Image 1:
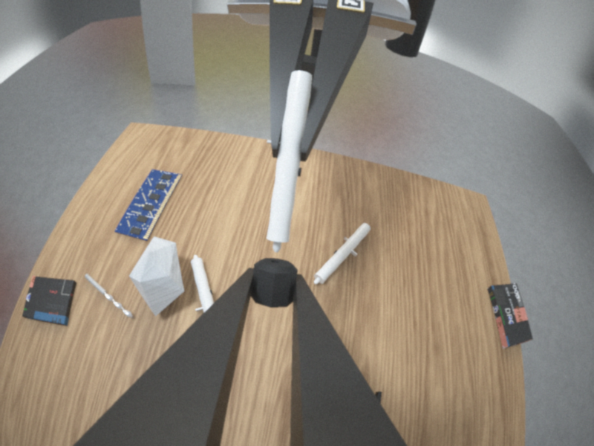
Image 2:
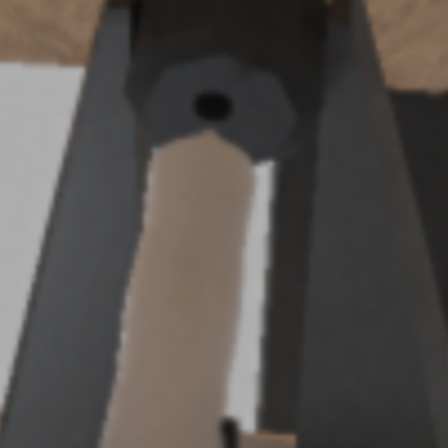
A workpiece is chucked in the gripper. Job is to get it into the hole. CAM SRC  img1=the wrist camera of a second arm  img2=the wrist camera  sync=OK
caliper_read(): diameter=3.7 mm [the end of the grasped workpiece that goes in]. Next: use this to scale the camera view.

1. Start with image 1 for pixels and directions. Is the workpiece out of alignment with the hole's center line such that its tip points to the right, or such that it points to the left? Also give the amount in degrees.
0 deg
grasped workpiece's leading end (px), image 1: (276, 251)
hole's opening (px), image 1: (275, 261)
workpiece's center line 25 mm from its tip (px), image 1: (283, 195)
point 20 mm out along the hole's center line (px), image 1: (280, 217)
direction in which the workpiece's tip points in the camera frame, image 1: [-0.14, 0.98, 0.14]
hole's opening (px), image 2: (213, 106)
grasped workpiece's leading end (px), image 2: (208, 137)
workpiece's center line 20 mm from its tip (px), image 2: (185, 292)
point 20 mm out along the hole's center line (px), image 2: (191, 254)
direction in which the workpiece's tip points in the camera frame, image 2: [0.07, -0.70, 0.71]
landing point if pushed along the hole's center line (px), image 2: (213, 106)
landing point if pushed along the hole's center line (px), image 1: (275, 261)

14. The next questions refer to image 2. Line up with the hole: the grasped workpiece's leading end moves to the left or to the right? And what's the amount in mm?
0.0 mm
